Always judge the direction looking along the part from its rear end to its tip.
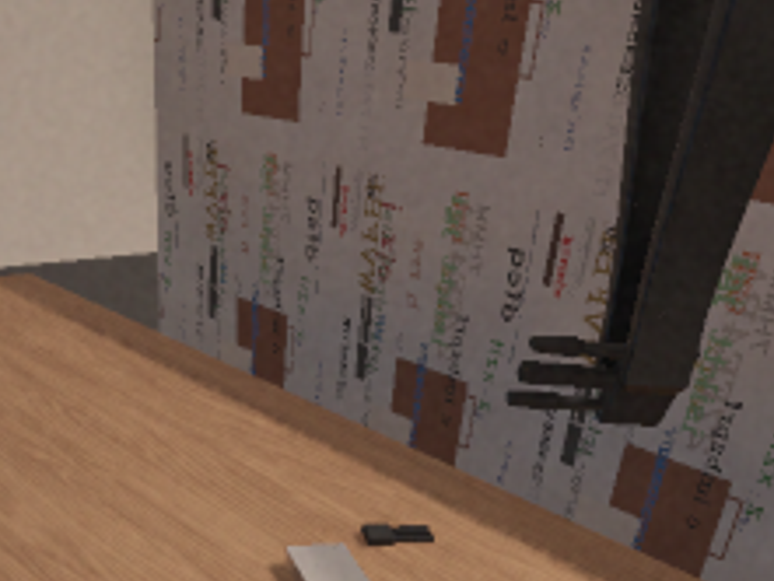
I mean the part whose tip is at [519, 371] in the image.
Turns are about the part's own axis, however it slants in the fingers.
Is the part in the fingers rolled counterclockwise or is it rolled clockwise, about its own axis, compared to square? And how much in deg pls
28.9° counterclockwise
